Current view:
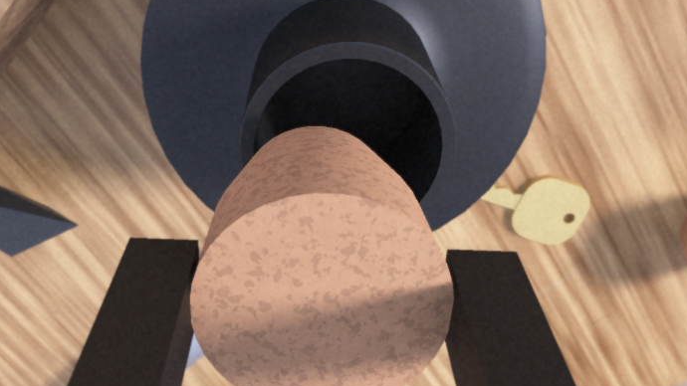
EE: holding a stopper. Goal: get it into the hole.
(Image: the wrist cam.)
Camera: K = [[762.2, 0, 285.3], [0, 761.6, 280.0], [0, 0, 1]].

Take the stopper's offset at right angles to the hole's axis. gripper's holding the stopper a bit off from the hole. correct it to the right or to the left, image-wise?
to the right
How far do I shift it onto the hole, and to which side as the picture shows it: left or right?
5.9 mm to the right
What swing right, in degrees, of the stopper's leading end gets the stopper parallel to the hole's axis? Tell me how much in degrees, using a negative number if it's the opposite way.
+2
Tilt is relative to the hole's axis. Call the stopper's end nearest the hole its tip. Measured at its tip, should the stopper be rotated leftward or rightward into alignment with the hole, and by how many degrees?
Rightward, 2°
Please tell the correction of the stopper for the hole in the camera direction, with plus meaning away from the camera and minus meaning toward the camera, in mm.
-3.3 mm
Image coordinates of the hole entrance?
(347, 152)
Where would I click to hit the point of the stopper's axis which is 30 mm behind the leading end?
(320, 294)
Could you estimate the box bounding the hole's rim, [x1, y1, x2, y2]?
[253, 58, 442, 234]
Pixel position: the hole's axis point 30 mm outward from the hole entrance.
(354, 235)
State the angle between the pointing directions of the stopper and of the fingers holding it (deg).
2°
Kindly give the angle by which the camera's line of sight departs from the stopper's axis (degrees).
26°
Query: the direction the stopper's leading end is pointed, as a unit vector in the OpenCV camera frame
[0.00, -0.53, 0.85]
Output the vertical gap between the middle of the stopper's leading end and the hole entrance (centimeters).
0.95 cm
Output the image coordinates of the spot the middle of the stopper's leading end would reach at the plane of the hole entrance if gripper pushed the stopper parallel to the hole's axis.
(314, 171)
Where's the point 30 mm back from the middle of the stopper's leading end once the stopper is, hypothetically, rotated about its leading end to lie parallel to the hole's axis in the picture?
(313, 294)
